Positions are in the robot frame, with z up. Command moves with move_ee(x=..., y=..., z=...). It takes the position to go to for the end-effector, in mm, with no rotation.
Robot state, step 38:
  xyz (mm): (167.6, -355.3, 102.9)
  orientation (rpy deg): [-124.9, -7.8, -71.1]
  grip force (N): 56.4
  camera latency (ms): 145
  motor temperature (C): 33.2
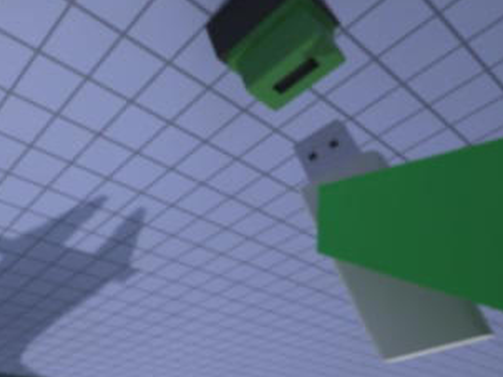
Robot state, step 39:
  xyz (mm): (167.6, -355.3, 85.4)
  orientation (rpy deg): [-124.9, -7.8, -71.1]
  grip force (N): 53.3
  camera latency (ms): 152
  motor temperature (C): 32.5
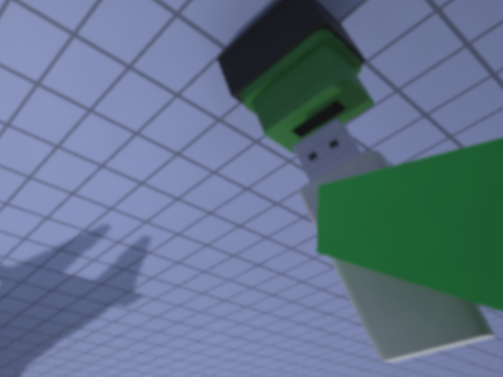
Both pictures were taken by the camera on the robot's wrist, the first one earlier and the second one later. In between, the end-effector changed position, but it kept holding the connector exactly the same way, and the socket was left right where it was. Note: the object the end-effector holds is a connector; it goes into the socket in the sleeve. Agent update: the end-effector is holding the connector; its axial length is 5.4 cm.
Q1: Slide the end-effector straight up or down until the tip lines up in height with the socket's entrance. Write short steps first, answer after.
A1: Now at (167.6, -355.3, 85.4)
Move by (0.0, 0.0, -3.9)
x: 167.6 + 0.0 = 167.6
y: -355.3 + 0.0 = -355.3
z: 85.4 - 3.9 = 81.5
So: move_ee(x=167.6, y=-355.3, z=81.5)
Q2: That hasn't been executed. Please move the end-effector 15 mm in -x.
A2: move_ee(x=152.6, y=-355.3, z=85.4)
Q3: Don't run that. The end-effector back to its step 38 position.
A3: move_ee(x=167.6, y=-355.3, z=102.9)
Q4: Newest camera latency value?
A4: 152 ms
